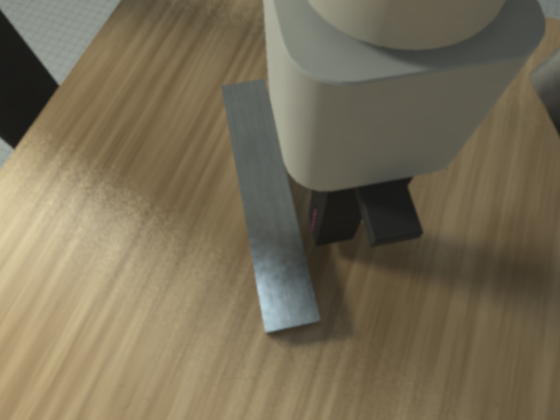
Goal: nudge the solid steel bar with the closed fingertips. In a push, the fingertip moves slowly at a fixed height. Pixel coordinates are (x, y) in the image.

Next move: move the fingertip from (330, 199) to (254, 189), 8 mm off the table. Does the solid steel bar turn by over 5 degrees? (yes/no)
no
